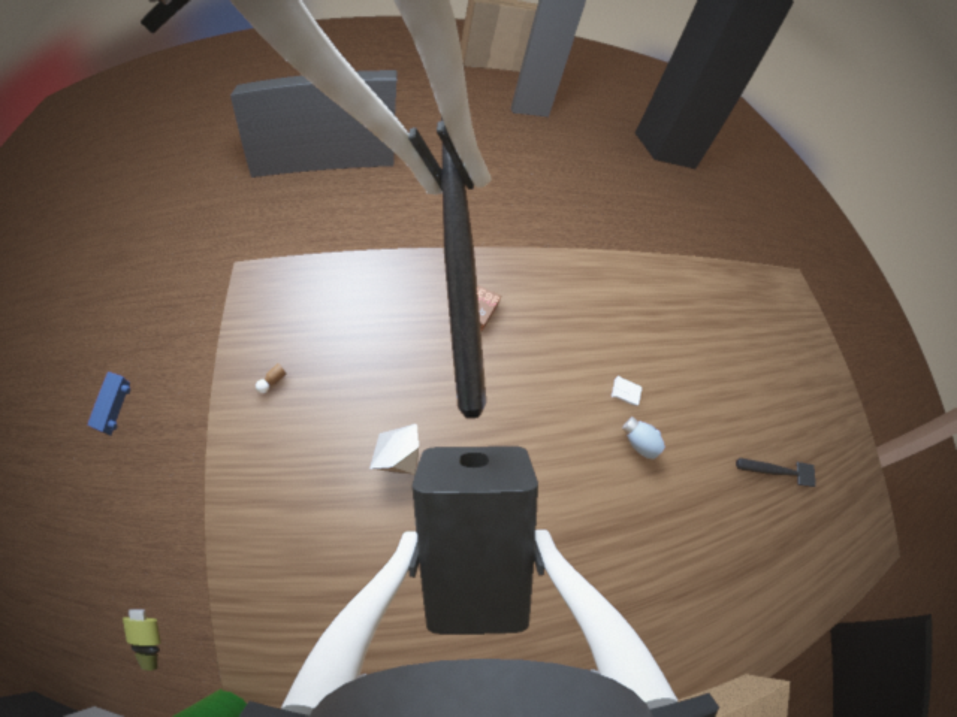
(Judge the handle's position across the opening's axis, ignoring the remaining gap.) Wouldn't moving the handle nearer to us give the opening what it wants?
No
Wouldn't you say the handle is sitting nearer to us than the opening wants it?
Yes
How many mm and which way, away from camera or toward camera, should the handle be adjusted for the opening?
3.0 mm away from the camera.
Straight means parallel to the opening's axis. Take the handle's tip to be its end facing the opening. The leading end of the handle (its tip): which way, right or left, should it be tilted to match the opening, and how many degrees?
Left, 4°
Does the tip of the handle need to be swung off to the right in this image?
No.
